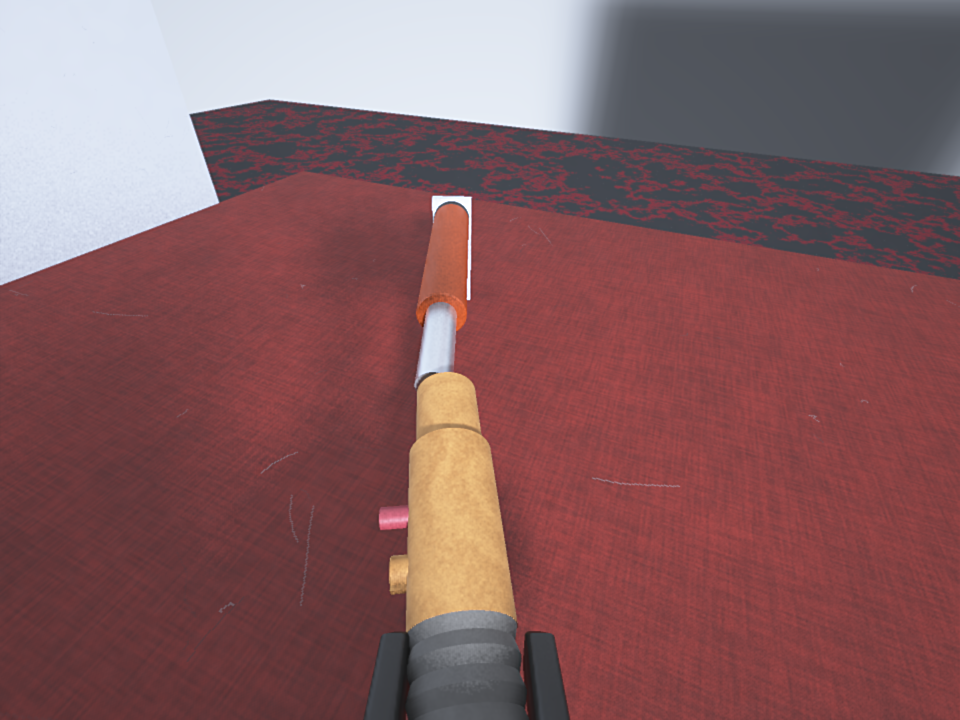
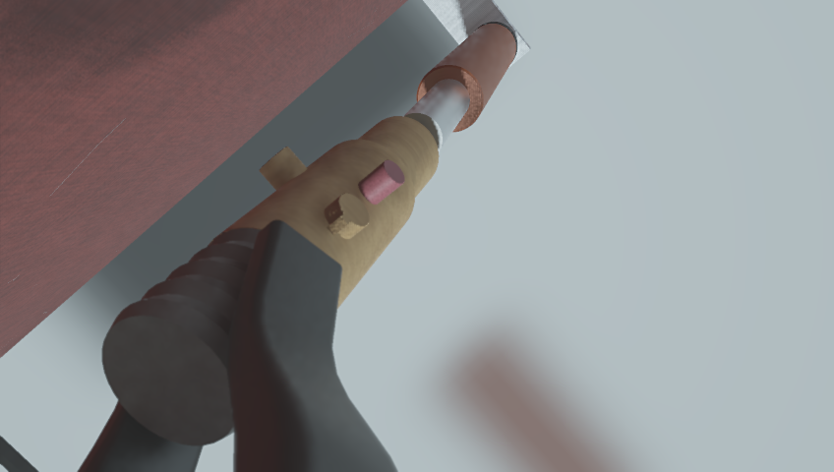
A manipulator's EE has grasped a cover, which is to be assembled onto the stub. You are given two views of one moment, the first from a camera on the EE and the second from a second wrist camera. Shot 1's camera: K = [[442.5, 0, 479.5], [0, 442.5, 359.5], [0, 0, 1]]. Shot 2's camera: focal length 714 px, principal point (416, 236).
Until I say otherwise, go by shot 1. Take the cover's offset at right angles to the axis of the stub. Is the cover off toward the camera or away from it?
toward
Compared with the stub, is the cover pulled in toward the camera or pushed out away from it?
Pulled in
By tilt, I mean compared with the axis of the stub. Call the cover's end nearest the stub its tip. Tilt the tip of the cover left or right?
Right
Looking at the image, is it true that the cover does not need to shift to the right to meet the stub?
Yes
